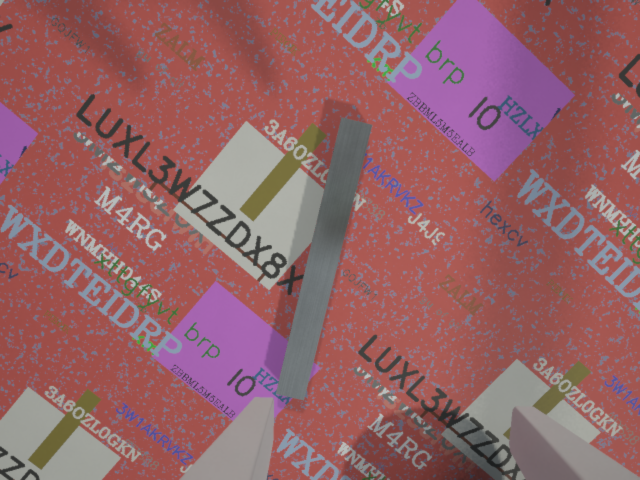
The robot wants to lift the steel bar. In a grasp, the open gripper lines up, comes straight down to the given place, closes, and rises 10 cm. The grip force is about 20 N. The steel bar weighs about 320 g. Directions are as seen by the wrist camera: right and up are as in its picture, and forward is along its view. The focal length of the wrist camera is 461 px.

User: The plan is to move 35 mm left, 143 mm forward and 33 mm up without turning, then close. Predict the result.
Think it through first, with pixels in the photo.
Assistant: Open fingertips: (237, 261) and (343, 264)
Their height above the table: 4 mm
Way in: clear.
The fingers overlap it by 12 mm from their tips.
Width at the pads: 17 mm
Once gripped, the pads press on it head-on.
Weight: about 320 g
Center of mass: (321, 262), 2 mm horizontally from the middle of where it's gripped
The pads can hold that.
Answer: It's held firmly, and lifts cleanly.

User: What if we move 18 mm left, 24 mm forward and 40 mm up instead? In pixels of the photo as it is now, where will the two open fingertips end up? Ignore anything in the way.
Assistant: (223, 258) and (419, 264)

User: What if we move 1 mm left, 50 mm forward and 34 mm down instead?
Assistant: (284, 458) and (450, 464)

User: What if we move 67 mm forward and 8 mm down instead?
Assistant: (290, 373) and (441, 378)

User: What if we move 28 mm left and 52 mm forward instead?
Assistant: (210, 363) and (374, 369)
